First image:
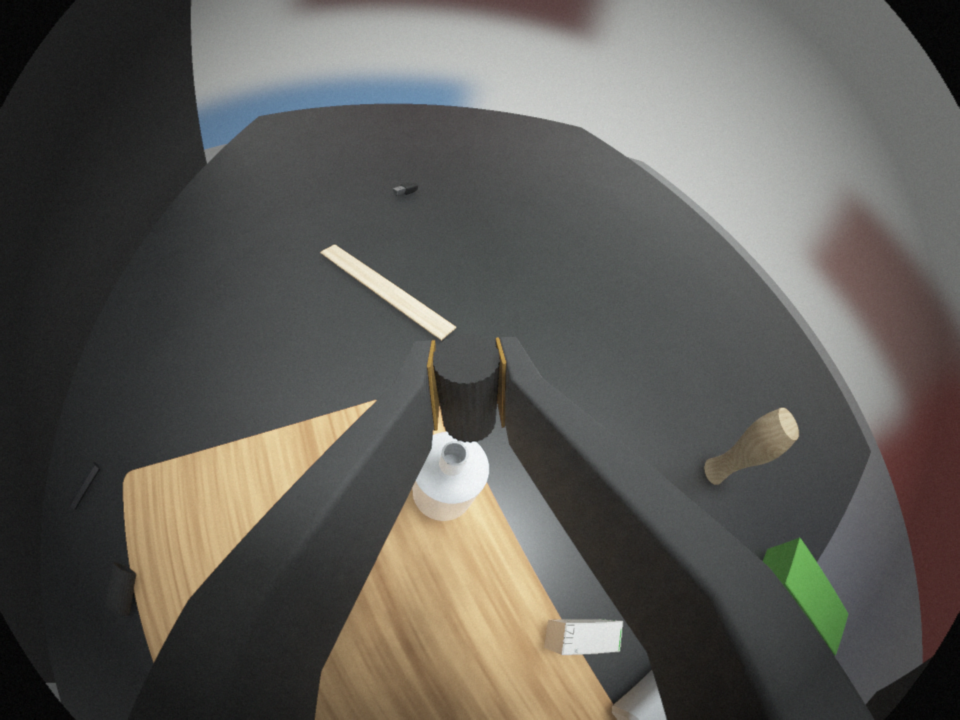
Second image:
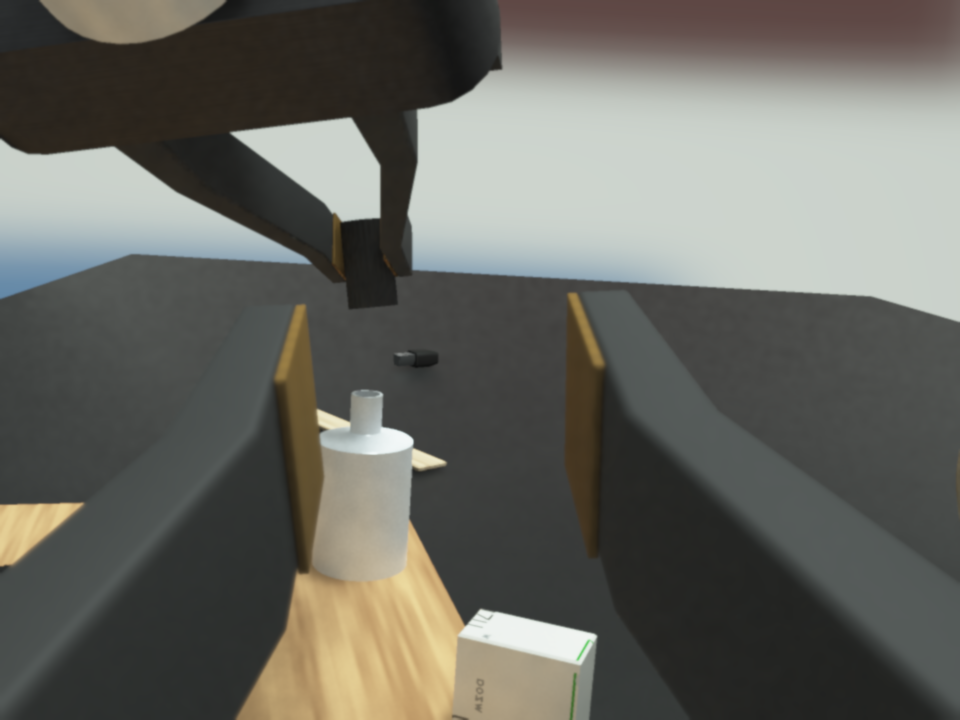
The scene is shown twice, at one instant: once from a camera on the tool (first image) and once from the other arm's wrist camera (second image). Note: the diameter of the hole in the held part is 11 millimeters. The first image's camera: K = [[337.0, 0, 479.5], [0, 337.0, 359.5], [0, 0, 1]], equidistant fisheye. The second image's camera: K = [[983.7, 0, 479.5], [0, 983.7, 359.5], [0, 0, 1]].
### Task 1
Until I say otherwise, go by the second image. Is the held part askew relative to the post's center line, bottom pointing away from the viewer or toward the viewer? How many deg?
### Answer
8° toward
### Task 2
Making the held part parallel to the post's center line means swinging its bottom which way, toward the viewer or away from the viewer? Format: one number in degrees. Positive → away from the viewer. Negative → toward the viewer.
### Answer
+8
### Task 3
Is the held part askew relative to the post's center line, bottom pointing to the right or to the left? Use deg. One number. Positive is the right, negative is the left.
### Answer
+8
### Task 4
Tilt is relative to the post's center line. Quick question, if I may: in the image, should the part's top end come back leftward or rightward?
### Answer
It should come back 8° rightward.
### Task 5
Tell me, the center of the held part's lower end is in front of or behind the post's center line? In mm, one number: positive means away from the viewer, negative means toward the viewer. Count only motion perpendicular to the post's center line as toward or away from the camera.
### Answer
-1
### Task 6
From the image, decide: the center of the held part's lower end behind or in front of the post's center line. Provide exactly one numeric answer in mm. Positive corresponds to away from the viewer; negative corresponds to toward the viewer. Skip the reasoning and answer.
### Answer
-1
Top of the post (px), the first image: (455, 453)
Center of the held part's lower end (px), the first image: (469, 419)
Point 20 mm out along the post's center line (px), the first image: (462, 431)
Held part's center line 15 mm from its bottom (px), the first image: (467, 389)
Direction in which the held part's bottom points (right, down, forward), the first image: [0.00, 0.67, 0.74]
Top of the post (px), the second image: (367, 393)
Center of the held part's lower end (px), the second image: (373, 307)
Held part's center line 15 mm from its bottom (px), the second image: (368, 260)
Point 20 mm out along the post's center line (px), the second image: (369, 333)
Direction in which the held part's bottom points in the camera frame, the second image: [0.09, 0.99, 0.08]
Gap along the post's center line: 29 mm
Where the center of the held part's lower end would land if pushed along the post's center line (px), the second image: (369, 394)
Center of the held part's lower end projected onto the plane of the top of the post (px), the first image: (457, 453)
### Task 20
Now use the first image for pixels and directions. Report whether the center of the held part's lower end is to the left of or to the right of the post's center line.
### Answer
Right
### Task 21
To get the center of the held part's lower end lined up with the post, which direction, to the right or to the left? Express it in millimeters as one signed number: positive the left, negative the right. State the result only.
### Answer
+1
